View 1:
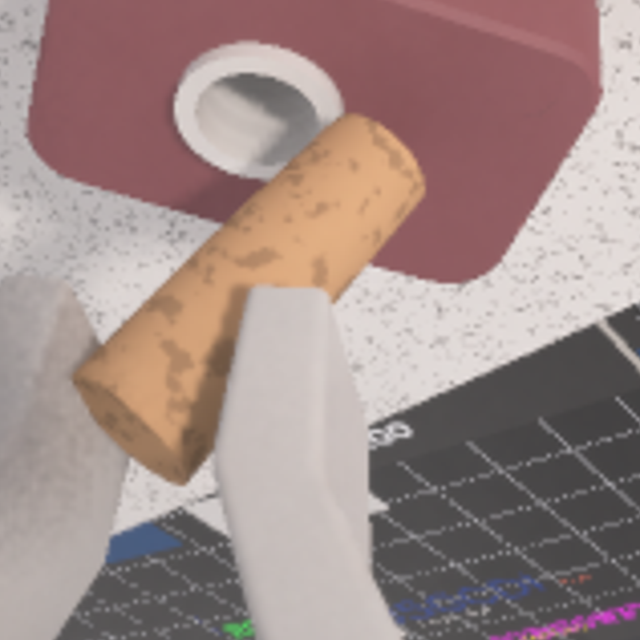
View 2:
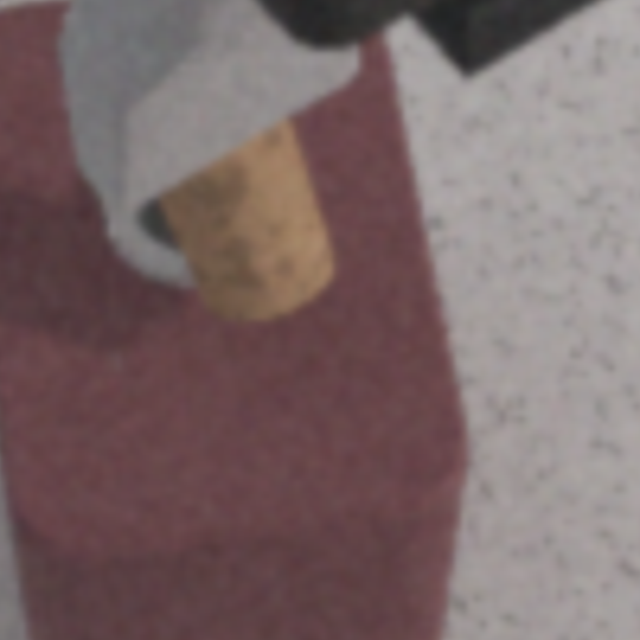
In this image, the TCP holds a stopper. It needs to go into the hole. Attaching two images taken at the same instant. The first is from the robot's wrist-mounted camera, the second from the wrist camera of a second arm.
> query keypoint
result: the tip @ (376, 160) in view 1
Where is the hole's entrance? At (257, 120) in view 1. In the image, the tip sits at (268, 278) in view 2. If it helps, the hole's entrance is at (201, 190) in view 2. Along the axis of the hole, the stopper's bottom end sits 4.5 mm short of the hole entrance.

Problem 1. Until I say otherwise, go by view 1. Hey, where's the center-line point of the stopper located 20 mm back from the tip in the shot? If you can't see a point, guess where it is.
(243, 304)
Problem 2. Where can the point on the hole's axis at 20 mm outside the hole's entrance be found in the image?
(223, 280)
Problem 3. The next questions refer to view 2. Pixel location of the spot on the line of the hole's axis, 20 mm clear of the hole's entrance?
(197, 64)
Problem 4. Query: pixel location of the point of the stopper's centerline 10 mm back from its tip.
(231, 181)
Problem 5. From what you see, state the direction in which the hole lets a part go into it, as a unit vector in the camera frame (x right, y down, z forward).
[0.01, 0.48, 0.88]
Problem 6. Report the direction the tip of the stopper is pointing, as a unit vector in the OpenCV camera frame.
[0.30, 0.79, 0.54]
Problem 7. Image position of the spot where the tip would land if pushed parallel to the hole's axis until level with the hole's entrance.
(267, 304)
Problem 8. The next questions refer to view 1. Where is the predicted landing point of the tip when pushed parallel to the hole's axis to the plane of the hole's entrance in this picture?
(380, 127)
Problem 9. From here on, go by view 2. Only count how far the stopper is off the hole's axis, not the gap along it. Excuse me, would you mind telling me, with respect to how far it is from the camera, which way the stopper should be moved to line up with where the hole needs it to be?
Farther from the camera
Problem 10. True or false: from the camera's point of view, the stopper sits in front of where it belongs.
True
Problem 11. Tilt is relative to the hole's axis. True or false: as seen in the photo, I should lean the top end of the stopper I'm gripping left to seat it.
False
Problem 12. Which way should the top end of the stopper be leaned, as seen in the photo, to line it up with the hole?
Right
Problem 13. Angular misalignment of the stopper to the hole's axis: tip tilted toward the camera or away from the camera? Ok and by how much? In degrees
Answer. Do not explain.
toward, 27 degrees
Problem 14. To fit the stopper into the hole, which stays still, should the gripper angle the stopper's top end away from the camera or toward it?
Angle the top end 27 degrees toward the camera.
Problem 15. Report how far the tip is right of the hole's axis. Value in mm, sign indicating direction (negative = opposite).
5.6
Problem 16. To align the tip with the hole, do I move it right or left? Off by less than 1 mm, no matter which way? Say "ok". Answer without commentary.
left
